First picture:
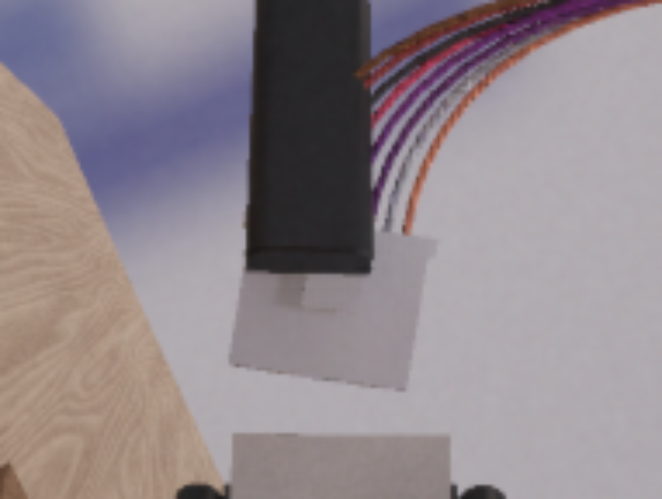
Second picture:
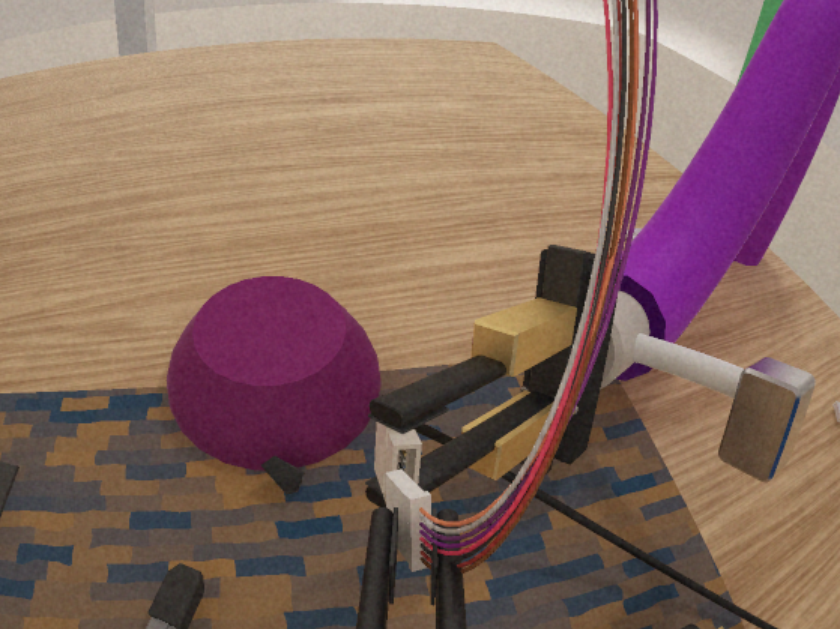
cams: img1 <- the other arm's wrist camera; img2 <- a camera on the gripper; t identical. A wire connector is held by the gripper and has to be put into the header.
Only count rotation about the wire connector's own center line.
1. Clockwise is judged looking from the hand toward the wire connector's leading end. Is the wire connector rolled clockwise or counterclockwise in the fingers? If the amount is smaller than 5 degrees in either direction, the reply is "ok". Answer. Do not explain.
ok
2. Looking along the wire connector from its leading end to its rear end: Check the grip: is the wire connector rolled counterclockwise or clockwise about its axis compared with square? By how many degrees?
Clockwise, 3 degrees
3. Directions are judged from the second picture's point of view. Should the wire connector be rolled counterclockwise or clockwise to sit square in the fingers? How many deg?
Clockwise, 3 degrees
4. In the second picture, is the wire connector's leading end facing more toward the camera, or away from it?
Away
